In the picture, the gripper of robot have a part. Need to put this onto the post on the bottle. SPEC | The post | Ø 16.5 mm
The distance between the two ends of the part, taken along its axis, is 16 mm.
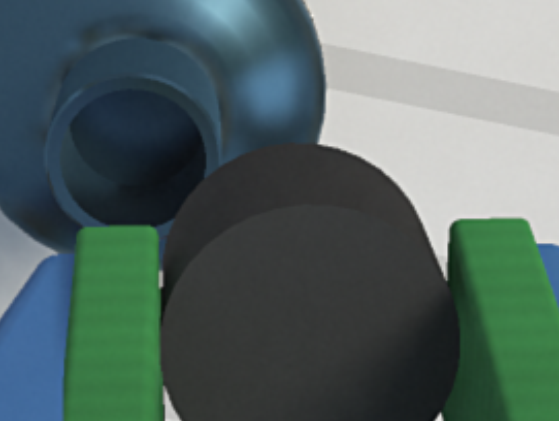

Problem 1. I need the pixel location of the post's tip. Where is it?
(133, 160)

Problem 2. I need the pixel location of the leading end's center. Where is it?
(296, 272)

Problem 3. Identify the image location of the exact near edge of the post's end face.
(129, 73)

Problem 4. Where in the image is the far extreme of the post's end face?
(137, 245)

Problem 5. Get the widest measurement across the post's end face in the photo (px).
178

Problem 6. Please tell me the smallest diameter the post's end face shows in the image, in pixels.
170

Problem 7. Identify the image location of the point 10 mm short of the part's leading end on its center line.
(304, 317)

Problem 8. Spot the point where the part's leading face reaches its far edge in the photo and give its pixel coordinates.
(298, 396)

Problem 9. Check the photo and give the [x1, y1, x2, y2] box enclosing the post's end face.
[44, 73, 221, 244]

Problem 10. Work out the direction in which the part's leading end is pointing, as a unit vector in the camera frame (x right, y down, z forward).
[-0.03, -0.33, 0.94]

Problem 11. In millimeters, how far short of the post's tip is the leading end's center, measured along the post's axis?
33.0 mm

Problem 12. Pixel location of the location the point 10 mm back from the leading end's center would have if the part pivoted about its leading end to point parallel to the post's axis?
(304, 318)

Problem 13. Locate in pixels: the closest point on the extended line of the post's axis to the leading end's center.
(121, 278)

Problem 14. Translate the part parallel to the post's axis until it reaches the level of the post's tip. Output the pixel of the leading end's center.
(276, 155)

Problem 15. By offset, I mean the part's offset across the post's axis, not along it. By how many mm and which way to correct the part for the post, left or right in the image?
13.3 mm left

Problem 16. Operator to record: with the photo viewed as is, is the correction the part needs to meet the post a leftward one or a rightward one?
Leftward
